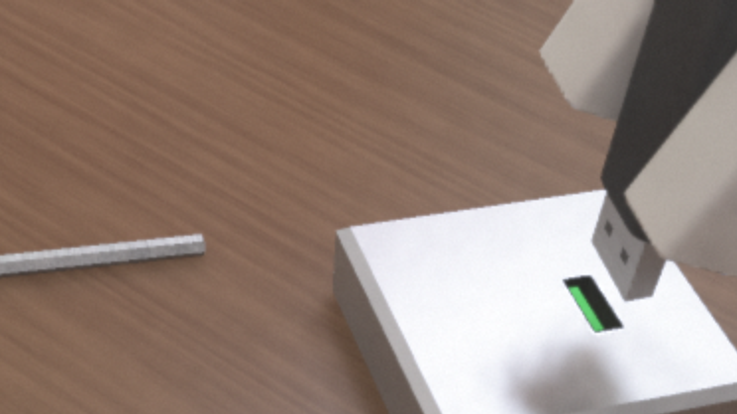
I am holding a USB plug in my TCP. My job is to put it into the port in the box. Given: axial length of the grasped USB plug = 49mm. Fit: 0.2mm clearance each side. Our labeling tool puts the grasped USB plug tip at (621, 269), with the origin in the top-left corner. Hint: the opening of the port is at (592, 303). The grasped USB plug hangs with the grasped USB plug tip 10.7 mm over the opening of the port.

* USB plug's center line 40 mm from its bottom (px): (706, 23)
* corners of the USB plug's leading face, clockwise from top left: (589, 241), (618, 236), (653, 298), (623, 303)
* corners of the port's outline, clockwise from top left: (560, 279), (590, 274), (625, 328), (594, 333)
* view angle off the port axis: 51°
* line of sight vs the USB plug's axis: 47°
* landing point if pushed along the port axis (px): (606, 328)
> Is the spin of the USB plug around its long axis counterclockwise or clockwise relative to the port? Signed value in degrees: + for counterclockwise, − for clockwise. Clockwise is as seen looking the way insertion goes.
1
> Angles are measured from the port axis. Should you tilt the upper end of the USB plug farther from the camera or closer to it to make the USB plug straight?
farther
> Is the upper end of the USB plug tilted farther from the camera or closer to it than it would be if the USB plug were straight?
closer
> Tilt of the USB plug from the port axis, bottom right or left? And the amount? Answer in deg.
left, 4°
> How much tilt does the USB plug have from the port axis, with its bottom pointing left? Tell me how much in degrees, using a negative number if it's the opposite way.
4
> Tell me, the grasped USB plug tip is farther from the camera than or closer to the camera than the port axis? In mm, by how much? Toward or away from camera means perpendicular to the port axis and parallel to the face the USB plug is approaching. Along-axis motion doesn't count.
closer, 5 mm
